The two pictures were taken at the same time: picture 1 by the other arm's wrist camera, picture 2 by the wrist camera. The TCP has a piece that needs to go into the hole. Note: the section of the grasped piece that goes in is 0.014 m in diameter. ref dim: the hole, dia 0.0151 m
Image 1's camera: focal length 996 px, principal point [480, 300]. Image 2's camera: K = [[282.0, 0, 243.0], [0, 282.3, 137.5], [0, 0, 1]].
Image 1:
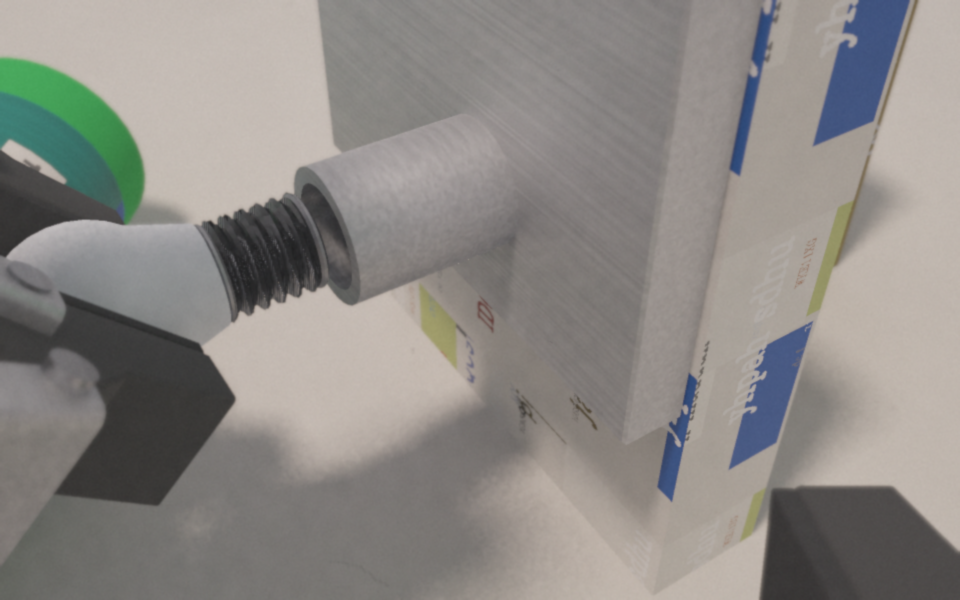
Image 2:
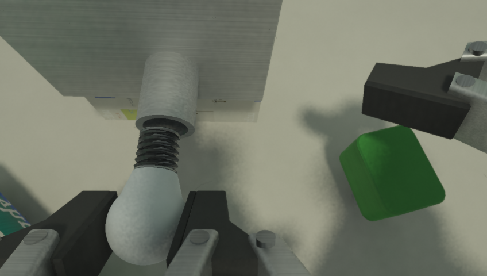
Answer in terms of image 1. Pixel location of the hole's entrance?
[325, 237]

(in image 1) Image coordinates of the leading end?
[308, 239]

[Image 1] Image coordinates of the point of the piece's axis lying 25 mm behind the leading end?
[124, 305]

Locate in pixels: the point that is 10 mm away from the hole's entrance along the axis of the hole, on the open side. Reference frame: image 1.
[256, 262]

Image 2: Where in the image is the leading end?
[160, 133]

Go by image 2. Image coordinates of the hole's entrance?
[165, 128]

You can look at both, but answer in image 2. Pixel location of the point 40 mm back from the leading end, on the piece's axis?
[143, 261]

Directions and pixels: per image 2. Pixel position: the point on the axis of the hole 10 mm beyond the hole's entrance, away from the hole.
[162, 155]

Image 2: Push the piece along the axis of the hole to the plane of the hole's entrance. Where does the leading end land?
[161, 128]

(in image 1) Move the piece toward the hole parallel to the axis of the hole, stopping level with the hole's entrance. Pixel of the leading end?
[321, 235]

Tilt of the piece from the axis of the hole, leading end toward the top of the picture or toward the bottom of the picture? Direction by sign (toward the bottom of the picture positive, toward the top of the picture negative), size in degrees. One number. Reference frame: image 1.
0

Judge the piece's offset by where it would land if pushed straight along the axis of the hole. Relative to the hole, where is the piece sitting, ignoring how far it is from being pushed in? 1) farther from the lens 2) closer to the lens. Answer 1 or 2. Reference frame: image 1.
1

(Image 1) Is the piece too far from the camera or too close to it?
Too far from the camera, by 1.8 mm.

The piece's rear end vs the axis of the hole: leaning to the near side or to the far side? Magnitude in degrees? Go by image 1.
0 deg
